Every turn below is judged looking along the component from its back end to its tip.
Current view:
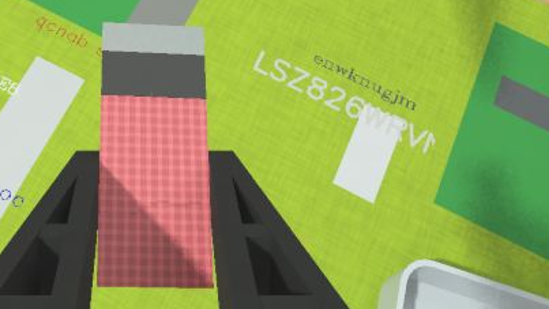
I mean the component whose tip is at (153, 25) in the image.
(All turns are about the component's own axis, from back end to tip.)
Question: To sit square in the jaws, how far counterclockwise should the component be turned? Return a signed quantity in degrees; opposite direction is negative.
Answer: +6.6

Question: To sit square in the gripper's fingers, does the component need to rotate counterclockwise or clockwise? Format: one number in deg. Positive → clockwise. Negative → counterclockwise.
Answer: -6.6
